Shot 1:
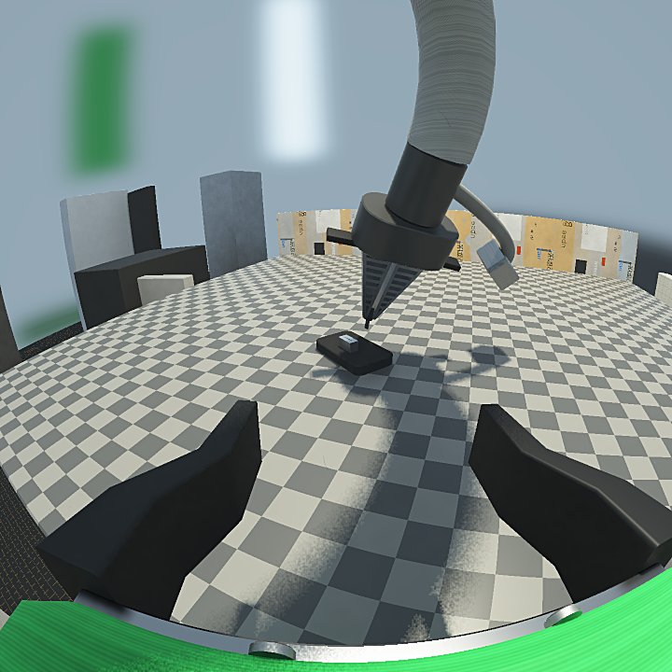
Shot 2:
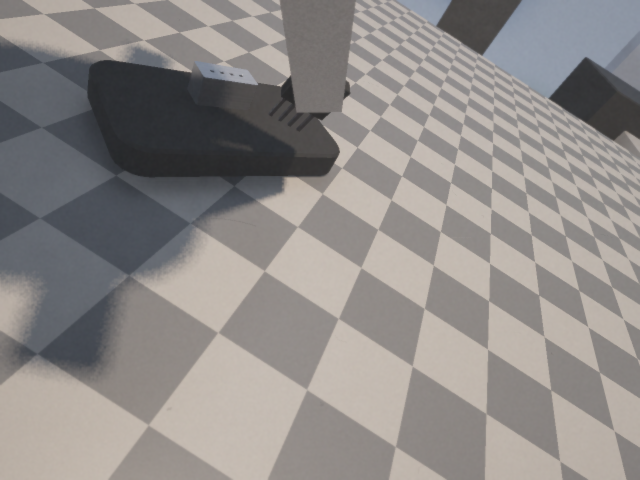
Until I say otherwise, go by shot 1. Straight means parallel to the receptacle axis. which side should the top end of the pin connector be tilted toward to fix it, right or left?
left
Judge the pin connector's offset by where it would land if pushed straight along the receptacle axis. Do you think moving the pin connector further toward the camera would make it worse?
No
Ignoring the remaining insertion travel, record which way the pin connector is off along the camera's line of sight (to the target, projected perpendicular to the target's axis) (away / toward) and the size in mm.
Away, 22 mm
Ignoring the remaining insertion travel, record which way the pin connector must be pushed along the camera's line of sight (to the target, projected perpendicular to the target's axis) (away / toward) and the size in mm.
Toward, 22 mm
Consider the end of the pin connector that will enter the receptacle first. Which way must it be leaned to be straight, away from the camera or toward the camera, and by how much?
Away from the camera, 15°
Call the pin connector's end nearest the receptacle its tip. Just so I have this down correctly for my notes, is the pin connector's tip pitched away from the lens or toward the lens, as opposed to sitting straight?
Toward
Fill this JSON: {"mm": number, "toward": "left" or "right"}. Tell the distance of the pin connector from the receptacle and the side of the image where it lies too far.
{"mm": 18, "toward": "right"}
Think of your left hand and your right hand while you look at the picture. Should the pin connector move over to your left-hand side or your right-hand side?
It should move over to the left-hand side.
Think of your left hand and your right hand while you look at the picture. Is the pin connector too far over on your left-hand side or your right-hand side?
It's too far over on the right-hand side.
